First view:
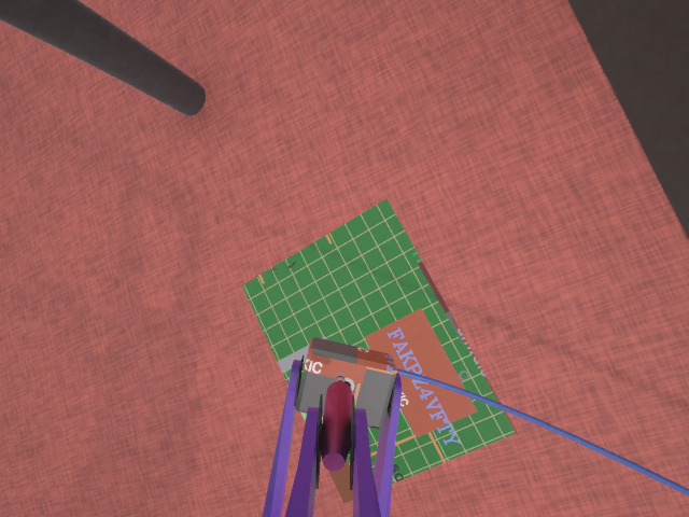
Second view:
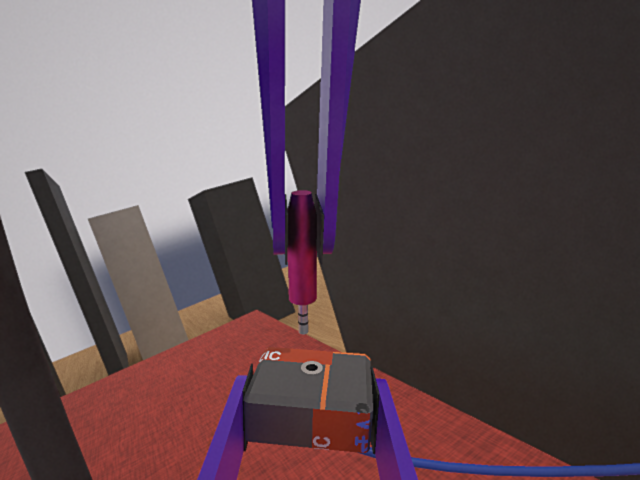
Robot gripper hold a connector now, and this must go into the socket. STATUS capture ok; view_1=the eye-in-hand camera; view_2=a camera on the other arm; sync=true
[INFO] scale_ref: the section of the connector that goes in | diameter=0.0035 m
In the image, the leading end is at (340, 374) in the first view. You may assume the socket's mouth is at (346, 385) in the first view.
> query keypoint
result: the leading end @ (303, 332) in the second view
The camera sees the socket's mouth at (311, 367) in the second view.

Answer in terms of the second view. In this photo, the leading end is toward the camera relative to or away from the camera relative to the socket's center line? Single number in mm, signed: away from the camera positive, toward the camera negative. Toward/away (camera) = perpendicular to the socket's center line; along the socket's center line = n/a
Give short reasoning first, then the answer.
The second view: leading end at (303, 332), socket at (311, 367)
The first view: leading end at (340, 374), socket at (346, 385)
Let g be the gap along the axis, d the offset away from the second view's camera, and s the offset to the right in the second view
s ≈ -3.2 mm
In the second view it looks 11.7 mm out along the axis: 0.82 g + 0.57 d + 0.01 s = 11.7
In the first view it looks -4.4 mm out along the axis: 0.42 g - 0.9 d + 0.12 s = -4.4
Solving: g = 8.5 mm, d = 8.4 mm
Answer: 8.4

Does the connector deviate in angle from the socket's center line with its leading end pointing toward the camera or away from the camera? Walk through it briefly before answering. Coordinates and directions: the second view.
If it were straight, the connector would be seen about 60° from end-on
It's seen about 55° from end-on
Its tail end leans 60 - 55 = 5° toward the camera, so its leading end points away from the camera
Answer: away

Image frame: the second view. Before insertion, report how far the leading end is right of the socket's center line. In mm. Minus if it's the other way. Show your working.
Leading end at (303, 332), socket at (311, 367)
Gap along the axis ≈ 8.4 mm
Pushed straight in, it lands at (303, 353)
Its miss has a component of 9.0 px left
Scale that way ≈ 2.85 px/mm
Offset = 9.0 / 2.85 = 3.2 mm
Answer: -3.2

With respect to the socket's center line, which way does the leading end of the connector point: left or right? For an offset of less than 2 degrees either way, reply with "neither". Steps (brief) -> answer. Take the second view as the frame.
Leading end at (303, 332)
50 mm back along its center line: (301, 195)
If it were straight, that would be at (305, 192)
The difference has a component of 3.9 px left
At about 3.2 px/mm, that's 3.9 / 3.2 = 1.2 mm
Its tail end leans asin(1.2 / 50) = 1° that way, so its leading end points right
Answer: neither
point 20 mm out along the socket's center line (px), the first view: (346, 409)
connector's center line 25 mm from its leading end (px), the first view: (337, 409)
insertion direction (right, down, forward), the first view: [0.00, -0.13, 0.99]
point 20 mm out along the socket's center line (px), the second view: (313, 314)
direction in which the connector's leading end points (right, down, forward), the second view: [0.00, 0.93, 0.36]
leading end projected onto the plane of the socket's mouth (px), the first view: (340, 366)
